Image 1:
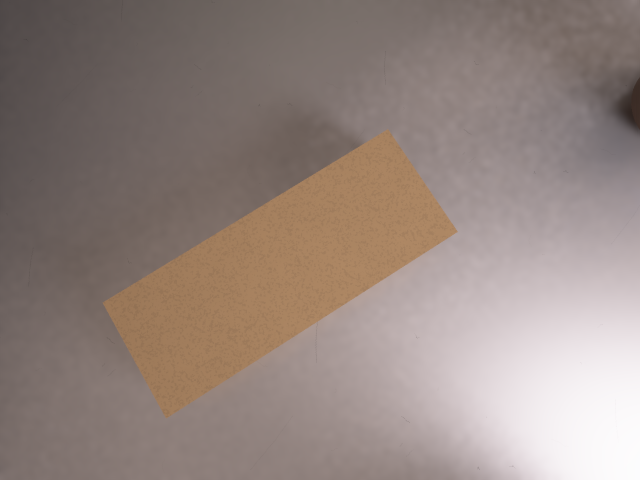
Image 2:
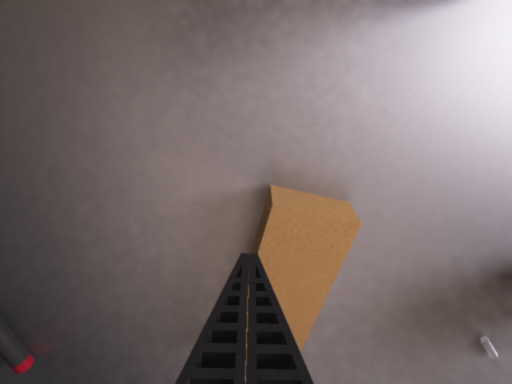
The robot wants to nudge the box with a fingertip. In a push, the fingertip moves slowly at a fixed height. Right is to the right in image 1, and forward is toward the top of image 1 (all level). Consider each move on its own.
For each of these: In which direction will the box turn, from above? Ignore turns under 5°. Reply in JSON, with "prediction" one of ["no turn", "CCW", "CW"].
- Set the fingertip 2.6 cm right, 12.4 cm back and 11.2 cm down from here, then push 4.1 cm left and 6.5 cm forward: {"prediction": "CCW"}
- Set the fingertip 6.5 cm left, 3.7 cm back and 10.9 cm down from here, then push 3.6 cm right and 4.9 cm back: {"prediction": "CW"}
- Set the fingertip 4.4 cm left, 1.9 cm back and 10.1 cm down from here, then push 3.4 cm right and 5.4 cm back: {"prediction": "CW"}
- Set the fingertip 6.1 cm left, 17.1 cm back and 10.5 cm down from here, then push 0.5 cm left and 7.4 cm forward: {"prediction": "no turn"}
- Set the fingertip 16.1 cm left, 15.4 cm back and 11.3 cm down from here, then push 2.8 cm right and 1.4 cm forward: {"prediction": "no turn"}
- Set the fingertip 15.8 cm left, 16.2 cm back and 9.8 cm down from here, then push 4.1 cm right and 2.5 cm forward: {"prediction": "no turn"}
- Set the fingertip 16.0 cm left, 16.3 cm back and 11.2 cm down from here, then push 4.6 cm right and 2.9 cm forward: {"prediction": "no turn"}
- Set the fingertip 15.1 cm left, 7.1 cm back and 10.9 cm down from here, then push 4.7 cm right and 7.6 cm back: {"prediction": "CCW"}
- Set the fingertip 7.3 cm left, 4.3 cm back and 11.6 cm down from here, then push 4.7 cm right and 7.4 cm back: {"prediction": "CW"}
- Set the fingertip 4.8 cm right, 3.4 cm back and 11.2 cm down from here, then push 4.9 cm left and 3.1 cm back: {"prediction": "no turn"}
